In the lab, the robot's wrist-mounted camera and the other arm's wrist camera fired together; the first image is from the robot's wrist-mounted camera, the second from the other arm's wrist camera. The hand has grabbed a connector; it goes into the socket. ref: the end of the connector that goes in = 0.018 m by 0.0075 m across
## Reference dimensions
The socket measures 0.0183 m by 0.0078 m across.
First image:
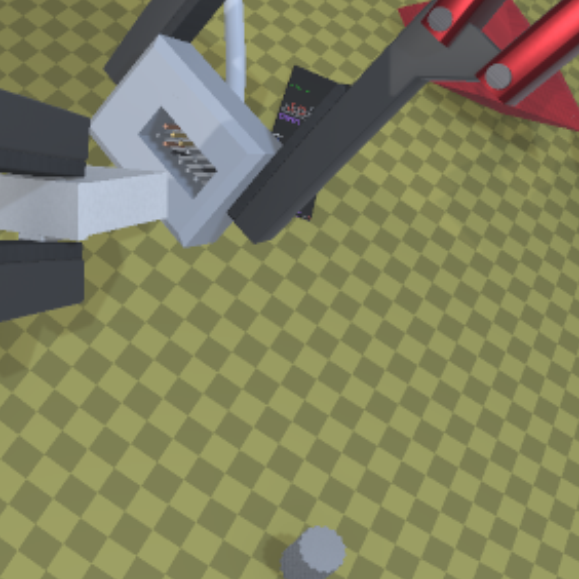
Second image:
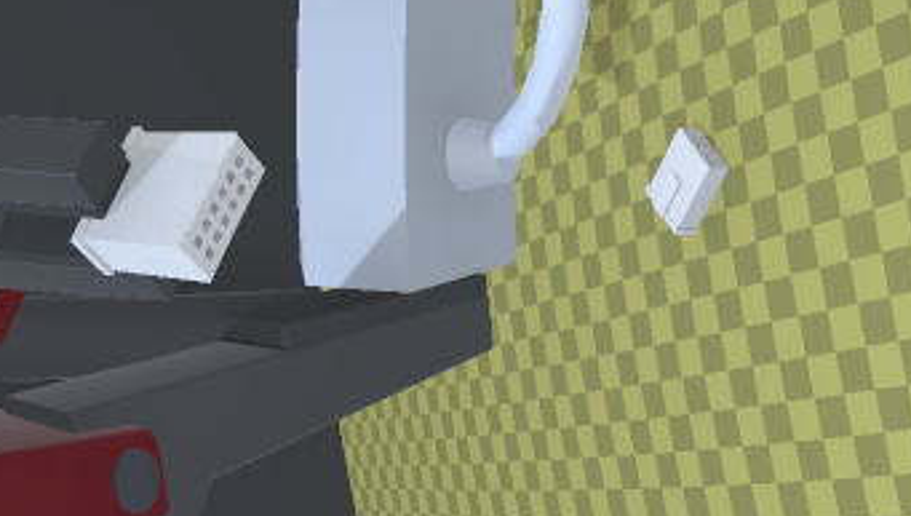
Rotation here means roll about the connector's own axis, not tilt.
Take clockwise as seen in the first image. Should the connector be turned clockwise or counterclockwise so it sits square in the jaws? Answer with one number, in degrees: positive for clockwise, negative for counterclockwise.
-3
